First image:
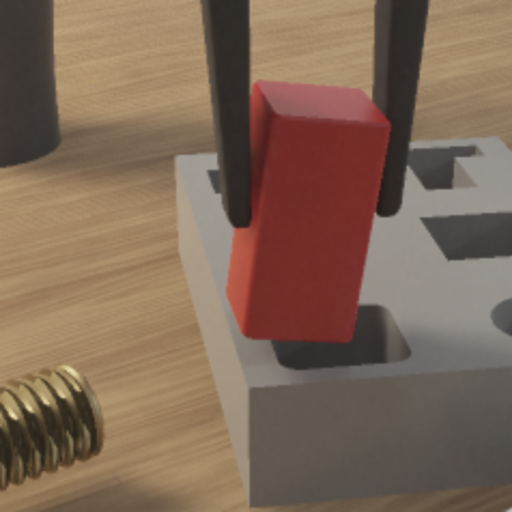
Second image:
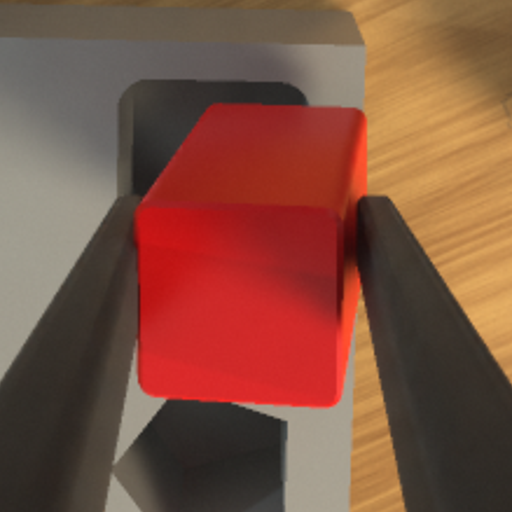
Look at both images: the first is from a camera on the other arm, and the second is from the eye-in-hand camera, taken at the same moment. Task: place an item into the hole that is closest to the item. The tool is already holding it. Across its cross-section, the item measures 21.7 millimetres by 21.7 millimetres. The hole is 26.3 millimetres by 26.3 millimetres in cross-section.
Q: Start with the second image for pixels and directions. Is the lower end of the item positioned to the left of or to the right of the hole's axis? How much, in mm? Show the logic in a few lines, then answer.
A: Leading end at (285, 183), hole at (212, 173)
Gap along the axis ≈ 4.9 mm
Pushed straight in, it lands at (284, 172)
Its miss has a component of 71.8 px to the right
Scale that way ≈ 7.27 px/mm
Offset = 71.8 / 7.27 = 9.9 mm
Final answer: right, 9.9 mm
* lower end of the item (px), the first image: (287, 317)
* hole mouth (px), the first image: (335, 335)
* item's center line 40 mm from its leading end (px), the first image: (318, 116)
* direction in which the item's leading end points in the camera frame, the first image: [-0.14, 0.84, 0.52]
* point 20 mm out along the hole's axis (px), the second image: (208, 221)
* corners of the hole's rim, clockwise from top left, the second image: (118, 78), (311, 82), (305, 267), (116, 263)
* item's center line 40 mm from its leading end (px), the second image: (241, 296)
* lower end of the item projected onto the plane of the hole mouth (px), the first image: (287, 340)
